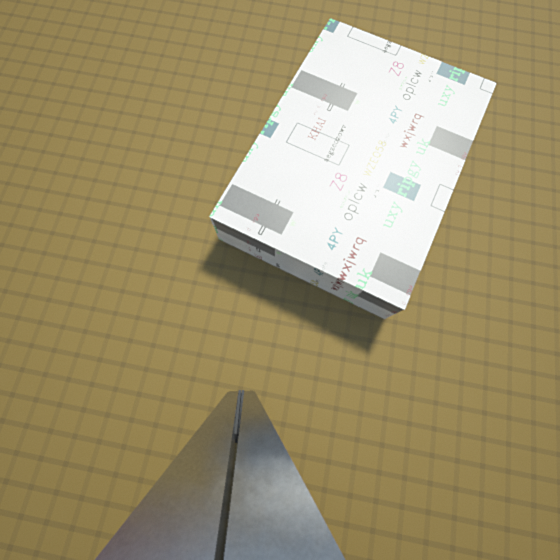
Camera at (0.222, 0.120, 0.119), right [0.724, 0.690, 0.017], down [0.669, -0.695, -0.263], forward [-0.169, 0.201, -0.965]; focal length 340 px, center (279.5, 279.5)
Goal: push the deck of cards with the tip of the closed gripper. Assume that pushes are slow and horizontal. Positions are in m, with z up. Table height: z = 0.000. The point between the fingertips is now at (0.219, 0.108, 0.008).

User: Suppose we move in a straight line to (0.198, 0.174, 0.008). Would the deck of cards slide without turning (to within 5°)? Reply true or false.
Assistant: true
